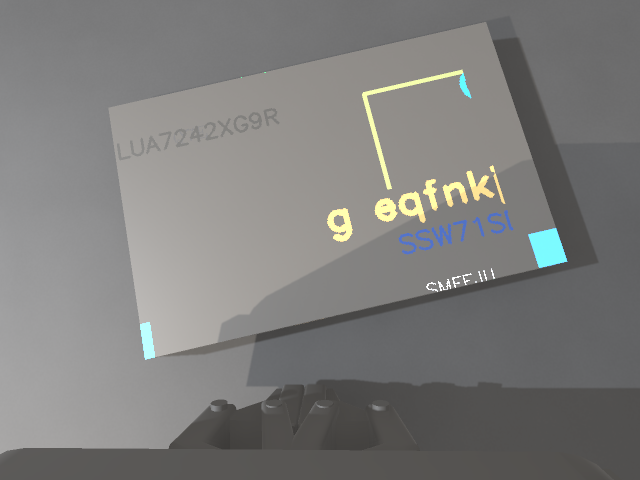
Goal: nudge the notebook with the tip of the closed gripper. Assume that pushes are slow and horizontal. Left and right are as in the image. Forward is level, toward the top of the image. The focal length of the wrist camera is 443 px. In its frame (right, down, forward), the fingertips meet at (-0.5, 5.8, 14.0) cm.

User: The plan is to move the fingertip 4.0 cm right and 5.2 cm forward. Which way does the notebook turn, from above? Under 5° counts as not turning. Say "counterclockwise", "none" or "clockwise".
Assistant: counterclockwise

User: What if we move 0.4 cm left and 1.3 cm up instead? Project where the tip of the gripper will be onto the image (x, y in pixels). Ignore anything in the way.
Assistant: (286, 433)
